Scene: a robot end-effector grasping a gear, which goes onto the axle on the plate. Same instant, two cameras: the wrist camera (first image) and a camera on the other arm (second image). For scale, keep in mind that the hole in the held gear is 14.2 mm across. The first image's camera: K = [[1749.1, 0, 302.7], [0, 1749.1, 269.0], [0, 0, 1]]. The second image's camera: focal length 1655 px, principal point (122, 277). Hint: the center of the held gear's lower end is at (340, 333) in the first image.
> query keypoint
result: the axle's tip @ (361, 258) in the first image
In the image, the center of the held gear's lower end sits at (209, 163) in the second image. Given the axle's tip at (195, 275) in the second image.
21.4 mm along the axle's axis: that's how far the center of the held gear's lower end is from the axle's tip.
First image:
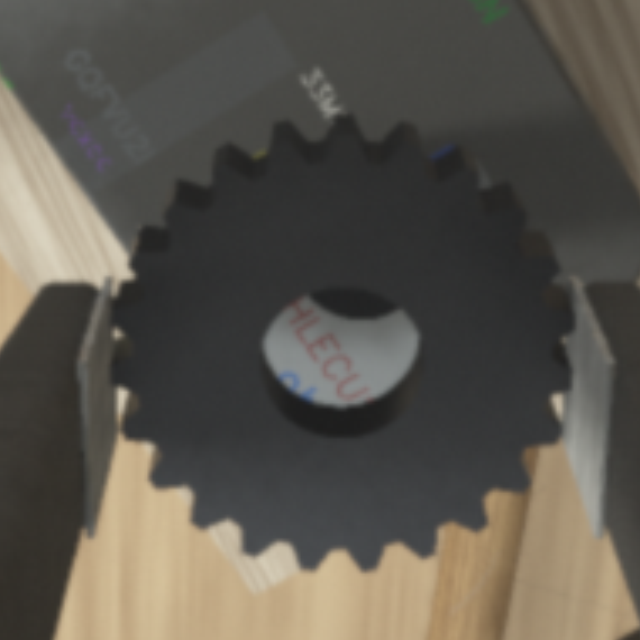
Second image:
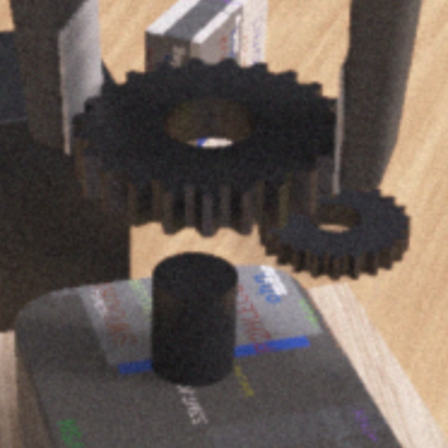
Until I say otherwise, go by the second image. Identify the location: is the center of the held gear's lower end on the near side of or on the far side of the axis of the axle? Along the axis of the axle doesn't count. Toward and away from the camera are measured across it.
near side
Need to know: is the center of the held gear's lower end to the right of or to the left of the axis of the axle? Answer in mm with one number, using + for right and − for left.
1.7
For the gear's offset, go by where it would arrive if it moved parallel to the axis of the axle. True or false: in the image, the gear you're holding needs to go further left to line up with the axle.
True
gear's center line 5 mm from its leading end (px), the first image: (341, 354)
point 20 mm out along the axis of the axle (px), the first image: (362, 334)
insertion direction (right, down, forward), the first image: [0.03, -0.36, 0.93]
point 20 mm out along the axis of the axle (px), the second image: (198, 166)
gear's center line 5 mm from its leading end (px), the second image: (209, 134)
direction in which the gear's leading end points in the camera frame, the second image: [0.03, 0.82, 0.58]
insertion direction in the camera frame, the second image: [0.00, 0.83, 0.56]
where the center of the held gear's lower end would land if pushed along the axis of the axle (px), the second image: (205, 279)
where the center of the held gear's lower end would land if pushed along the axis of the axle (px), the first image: (341, 251)
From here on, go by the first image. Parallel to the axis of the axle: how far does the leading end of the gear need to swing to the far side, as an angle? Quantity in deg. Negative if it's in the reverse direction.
-1
